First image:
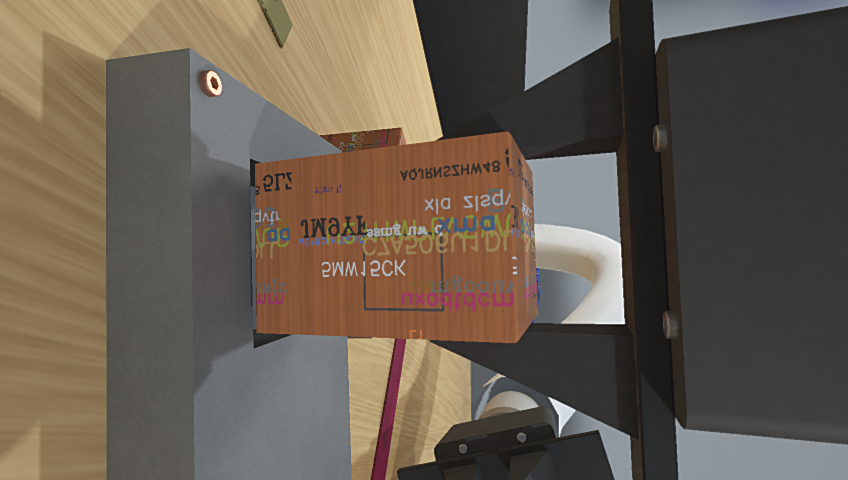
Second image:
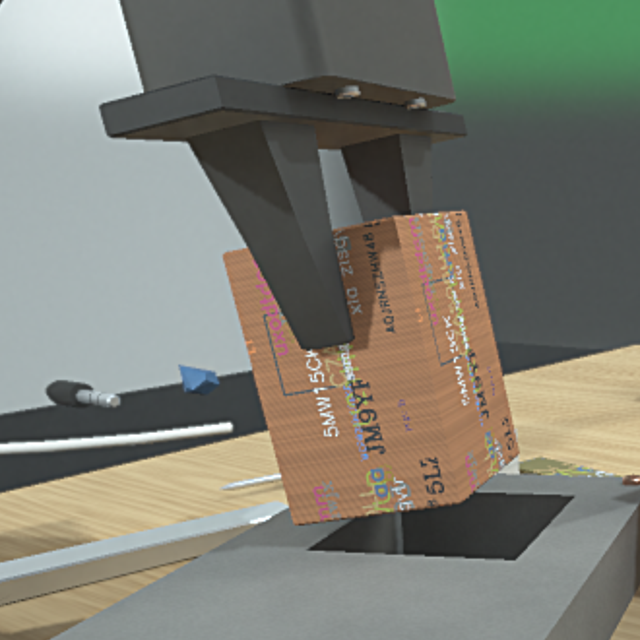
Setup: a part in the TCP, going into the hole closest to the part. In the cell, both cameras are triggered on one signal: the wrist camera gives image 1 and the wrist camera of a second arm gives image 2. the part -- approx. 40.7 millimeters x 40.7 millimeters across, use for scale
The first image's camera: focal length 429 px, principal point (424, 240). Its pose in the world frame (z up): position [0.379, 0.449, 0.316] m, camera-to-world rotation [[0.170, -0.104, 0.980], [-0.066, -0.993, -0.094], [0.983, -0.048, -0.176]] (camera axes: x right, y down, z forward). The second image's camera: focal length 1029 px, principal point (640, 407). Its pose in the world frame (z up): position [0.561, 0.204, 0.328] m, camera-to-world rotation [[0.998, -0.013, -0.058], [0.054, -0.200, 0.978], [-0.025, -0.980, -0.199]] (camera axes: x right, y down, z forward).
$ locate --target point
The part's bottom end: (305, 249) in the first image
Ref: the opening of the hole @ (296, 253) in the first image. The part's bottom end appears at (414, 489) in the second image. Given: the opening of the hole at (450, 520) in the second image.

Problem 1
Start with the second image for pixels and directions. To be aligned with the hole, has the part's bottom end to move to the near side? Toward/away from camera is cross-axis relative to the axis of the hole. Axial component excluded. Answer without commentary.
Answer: yes
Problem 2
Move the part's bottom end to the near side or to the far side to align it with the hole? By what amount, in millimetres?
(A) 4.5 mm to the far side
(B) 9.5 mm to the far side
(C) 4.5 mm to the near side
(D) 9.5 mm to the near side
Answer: C
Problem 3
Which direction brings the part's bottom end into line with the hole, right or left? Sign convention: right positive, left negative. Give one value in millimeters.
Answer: +8.0
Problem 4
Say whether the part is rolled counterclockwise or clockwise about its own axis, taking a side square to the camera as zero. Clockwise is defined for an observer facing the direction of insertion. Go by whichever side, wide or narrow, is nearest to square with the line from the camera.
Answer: clockwise
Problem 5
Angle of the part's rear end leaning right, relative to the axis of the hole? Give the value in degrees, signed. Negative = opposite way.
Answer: -9
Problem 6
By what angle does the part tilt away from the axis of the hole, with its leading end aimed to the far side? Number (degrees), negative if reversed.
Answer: -3
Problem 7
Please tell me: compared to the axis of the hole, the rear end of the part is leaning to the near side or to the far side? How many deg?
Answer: 3 deg to the far side
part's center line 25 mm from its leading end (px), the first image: (384, 245)
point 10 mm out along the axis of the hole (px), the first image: (326, 252)
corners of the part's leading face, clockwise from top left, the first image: (255, 166), (340, 190), (342, 310), (256, 330)
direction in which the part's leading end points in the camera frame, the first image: [-0.94, 0.04, 0.34]
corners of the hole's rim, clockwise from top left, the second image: (305, 550), (399, 489), (575, 495), (515, 560)
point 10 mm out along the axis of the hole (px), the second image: (448, 480)
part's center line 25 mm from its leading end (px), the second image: (389, 387)
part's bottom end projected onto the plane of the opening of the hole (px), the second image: (416, 518)
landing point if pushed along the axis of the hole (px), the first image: (281, 250)
